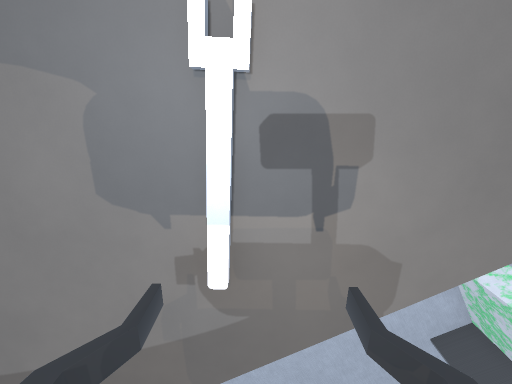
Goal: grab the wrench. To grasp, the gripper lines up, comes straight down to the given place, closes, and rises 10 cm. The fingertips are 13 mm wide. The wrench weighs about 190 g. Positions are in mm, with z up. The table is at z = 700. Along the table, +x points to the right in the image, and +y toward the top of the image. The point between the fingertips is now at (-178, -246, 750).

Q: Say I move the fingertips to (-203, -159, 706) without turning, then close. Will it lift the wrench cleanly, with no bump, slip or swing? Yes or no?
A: Yes

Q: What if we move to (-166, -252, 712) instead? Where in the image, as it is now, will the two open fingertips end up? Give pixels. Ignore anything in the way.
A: (201, 262) and (343, 264)

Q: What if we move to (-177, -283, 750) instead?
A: (170, 350) and (340, 353)

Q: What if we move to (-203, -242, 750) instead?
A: (111, 287) and (297, 290)
